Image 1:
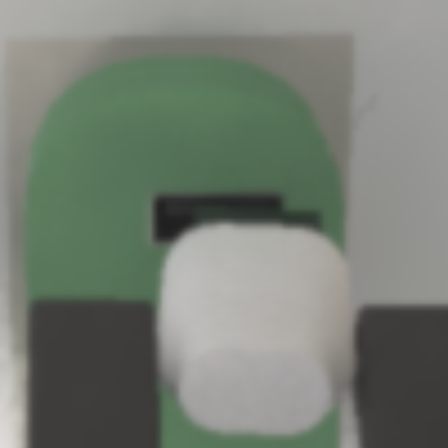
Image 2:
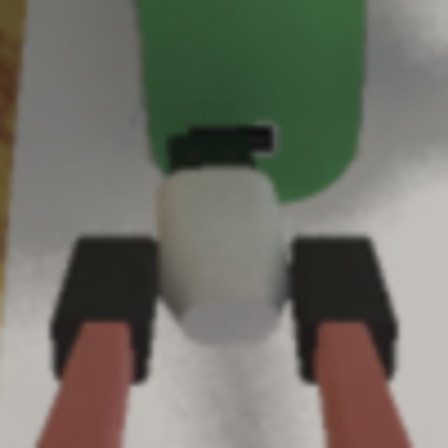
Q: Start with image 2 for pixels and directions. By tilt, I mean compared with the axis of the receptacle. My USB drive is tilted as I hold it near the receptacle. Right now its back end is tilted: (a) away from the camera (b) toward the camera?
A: b

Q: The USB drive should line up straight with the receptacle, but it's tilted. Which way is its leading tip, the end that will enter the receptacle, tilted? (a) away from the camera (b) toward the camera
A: a

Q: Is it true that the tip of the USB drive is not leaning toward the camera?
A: Yes

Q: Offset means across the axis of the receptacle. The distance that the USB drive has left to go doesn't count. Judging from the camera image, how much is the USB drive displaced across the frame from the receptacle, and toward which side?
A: 4 mm toward the left

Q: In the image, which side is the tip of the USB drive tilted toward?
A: Left

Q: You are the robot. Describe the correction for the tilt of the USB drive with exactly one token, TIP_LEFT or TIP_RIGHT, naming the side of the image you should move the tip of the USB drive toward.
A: TIP_RIGHT

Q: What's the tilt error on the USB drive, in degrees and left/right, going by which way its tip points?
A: 4.7° left
